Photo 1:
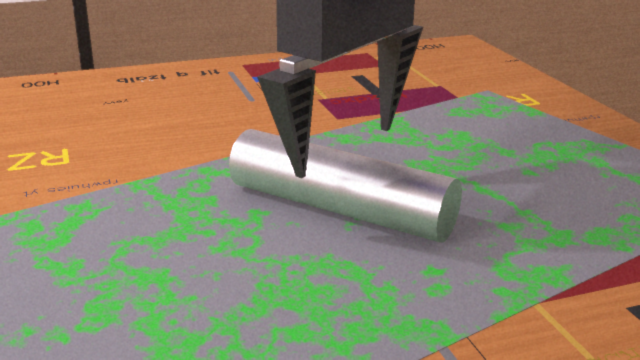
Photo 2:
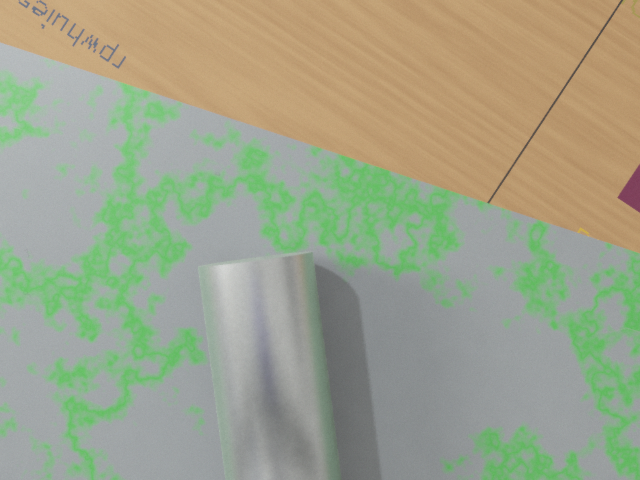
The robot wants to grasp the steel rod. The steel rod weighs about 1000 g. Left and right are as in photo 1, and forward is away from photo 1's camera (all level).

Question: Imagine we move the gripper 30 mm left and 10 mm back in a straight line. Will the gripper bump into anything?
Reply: No.
